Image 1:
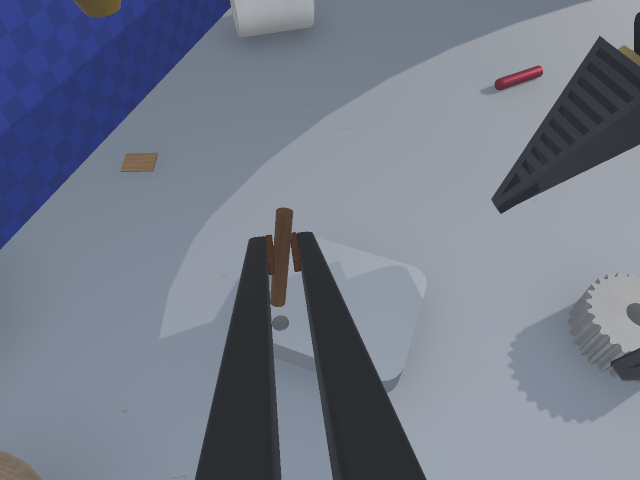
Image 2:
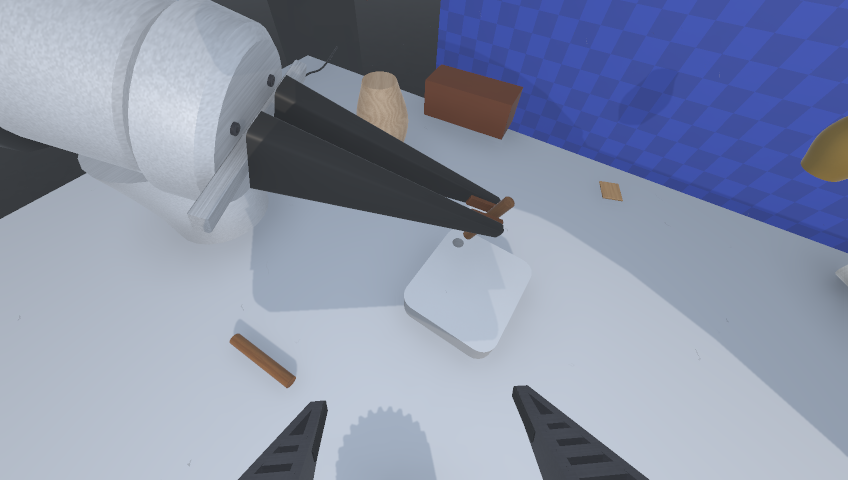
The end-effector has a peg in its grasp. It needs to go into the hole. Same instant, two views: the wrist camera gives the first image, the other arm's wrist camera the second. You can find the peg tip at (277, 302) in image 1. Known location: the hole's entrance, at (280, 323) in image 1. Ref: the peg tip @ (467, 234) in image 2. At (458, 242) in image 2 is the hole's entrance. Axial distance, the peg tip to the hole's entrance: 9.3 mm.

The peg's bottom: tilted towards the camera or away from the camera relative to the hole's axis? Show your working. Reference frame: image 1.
If it were straight, the peg would be seen about 31° from end-on
It's seen about 51° from end-on
Its tail end leans 51 - 31 = 20° away from the camera, so its bottom points towards the camera
Final answer: towards
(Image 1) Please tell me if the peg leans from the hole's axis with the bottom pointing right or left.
left
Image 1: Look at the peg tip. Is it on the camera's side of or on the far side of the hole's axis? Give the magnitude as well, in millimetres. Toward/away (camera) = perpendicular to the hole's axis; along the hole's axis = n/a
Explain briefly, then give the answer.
Image 1: bottom at (277, 302), hole at (280, 323)
Image 2: bottom at (467, 234), hole at (458, 242)
Let g be the gap along the axis, d the offset away from image 1's camera, and s the offset to the right in image 1
s ≈ 0.1 mm
In image 1 it looks 8.5 mm out along the axis: 0.48 g + 0.88 d = 8.5
In image 2 it looks 4.5 mm across the axis (right is positive): 0.97 d + 0.22 s = 4.5
Solving: g = 9.2 mm, d = 4.6 mm
Final answer: 4.6 mm to the far side
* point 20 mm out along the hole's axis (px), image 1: (276, 298)
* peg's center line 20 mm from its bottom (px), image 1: (280, 261)
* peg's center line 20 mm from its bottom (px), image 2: (485, 220)
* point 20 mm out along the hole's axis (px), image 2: (462, 223)
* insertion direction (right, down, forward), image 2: [-0.03, 0.57, 0.82]
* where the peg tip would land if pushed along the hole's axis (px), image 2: (465, 243)
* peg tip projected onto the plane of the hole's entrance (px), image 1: (279, 313)
